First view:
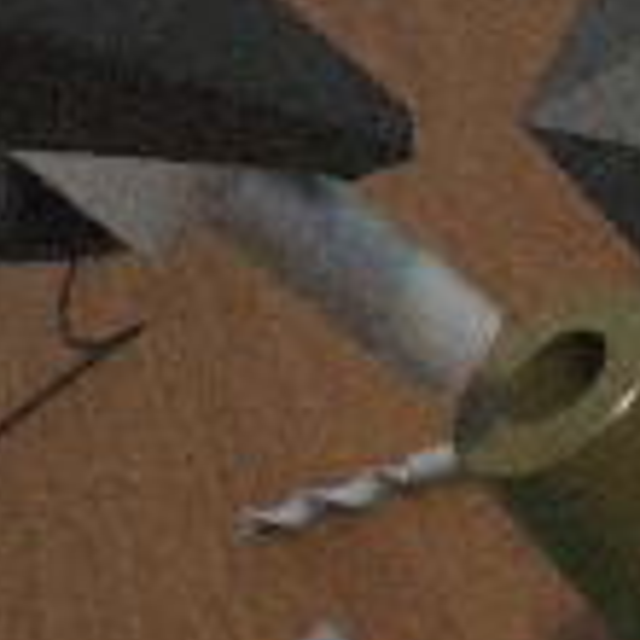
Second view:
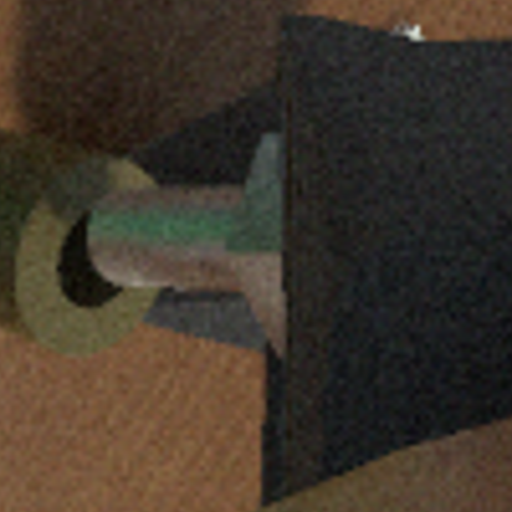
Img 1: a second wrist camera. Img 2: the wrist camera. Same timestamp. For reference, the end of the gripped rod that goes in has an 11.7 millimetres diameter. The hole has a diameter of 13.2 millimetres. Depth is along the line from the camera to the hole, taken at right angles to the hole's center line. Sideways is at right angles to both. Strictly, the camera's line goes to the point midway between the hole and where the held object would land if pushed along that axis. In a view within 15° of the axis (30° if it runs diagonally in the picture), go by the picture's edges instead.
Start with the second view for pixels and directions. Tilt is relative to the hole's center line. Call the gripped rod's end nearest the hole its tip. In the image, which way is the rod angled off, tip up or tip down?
Tip down

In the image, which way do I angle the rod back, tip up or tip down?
Tip up

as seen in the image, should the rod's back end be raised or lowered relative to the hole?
it should be lowered.

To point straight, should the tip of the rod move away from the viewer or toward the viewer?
toward

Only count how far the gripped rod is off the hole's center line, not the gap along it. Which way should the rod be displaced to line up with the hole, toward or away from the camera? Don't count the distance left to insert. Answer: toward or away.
away

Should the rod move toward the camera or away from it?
away

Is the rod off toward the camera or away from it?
toward

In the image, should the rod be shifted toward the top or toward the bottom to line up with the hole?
Toward the bottom

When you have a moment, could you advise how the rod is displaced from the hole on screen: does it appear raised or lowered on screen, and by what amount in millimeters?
Raised, 3.6 mm

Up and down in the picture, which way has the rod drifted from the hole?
Up
